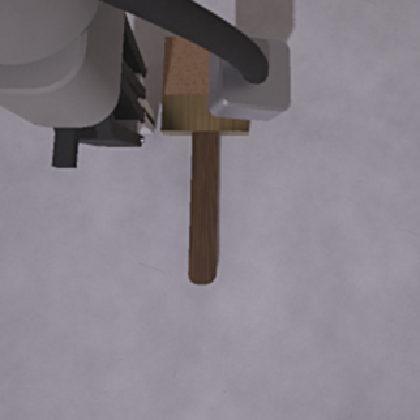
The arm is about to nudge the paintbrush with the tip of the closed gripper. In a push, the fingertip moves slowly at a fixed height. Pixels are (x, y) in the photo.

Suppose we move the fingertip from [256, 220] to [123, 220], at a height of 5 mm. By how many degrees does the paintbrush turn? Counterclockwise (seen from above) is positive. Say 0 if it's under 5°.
-41
